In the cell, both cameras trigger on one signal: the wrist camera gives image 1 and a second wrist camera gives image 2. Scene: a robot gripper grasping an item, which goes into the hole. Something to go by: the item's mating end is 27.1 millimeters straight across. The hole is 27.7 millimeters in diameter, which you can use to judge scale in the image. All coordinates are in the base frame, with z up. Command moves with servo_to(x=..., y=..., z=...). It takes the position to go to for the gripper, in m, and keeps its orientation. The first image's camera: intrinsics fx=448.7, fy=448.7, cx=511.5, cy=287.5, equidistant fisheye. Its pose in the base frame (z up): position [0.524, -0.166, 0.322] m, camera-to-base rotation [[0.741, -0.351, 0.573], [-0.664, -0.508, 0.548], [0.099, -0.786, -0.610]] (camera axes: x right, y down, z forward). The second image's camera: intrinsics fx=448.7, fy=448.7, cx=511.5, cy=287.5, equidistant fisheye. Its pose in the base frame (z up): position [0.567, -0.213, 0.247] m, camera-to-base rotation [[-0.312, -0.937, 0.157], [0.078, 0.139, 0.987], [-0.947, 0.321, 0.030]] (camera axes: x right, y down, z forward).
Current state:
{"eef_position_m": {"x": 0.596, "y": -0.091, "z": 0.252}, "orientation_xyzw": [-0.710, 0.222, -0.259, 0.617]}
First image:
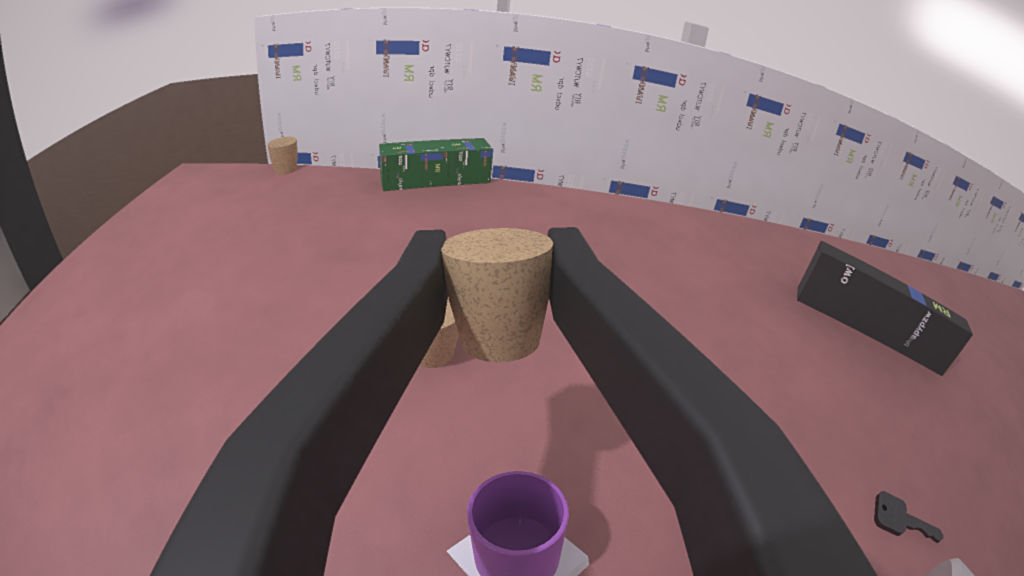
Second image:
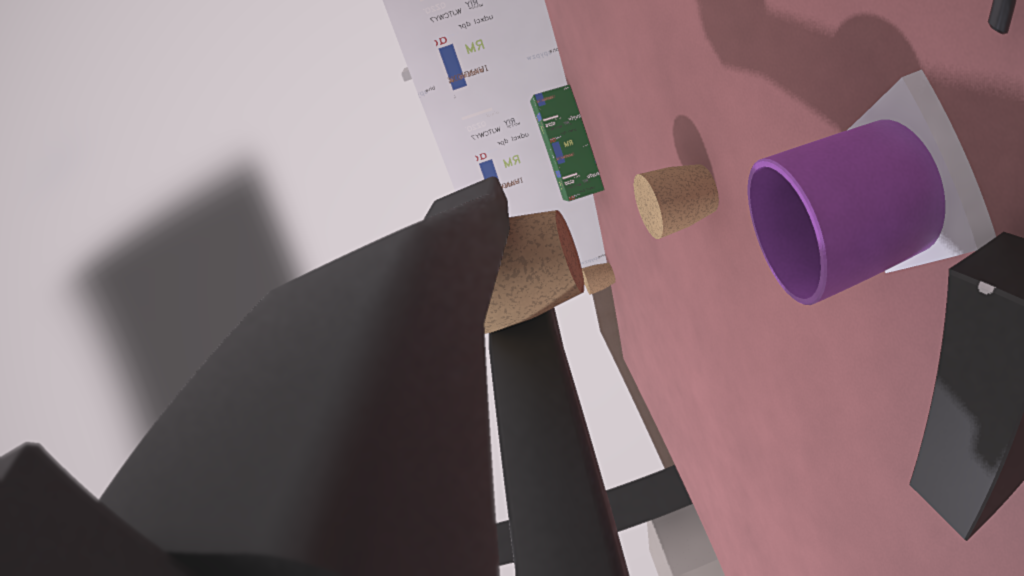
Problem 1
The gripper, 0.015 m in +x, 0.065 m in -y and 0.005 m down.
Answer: servo_to(x=0.611, y=-0.156, z=0.247)
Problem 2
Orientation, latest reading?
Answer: [-0.710, 0.222, -0.259, 0.617]
